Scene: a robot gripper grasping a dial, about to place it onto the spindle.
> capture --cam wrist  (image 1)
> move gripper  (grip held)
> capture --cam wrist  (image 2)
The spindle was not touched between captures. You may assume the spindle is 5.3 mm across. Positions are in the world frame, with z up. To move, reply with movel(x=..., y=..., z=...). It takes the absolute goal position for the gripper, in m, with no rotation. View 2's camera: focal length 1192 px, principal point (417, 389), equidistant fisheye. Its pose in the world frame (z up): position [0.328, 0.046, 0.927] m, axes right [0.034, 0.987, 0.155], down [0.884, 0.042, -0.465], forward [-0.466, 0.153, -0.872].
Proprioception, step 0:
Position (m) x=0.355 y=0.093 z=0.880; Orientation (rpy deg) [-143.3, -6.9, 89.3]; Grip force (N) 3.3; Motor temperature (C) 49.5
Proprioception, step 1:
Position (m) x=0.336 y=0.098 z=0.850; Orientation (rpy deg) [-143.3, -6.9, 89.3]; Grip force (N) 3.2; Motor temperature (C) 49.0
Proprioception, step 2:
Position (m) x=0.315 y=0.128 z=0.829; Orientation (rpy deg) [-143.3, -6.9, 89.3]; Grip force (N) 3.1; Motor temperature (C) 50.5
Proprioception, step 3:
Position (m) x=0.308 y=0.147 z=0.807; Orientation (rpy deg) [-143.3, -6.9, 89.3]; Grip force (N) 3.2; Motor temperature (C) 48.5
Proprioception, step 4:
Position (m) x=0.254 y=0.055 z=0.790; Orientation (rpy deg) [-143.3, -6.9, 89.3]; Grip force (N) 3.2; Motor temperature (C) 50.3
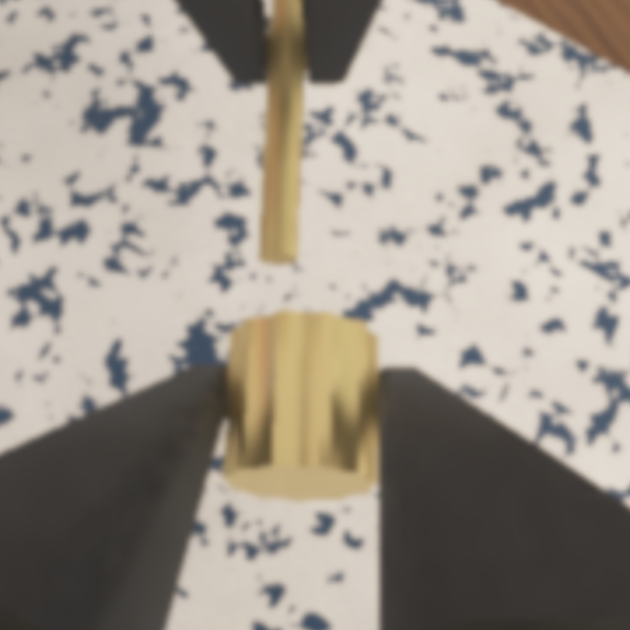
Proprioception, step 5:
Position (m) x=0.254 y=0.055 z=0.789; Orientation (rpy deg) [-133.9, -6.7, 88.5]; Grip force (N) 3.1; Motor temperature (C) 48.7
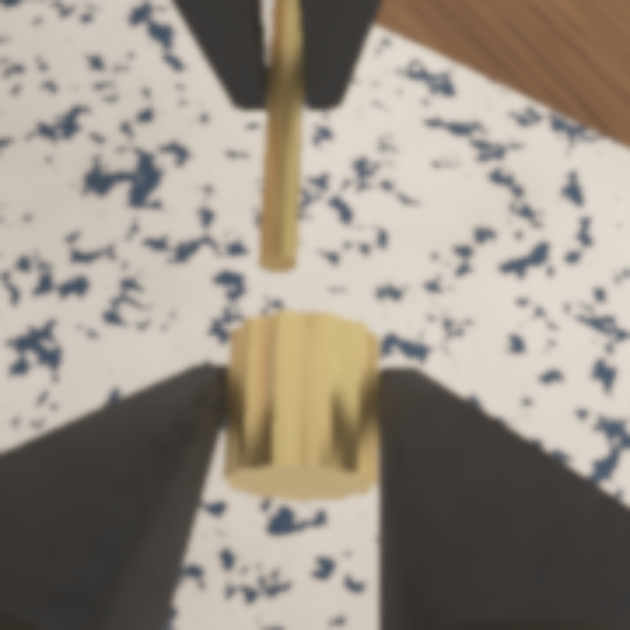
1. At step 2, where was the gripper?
x=0.315 y=0.128 z=0.829
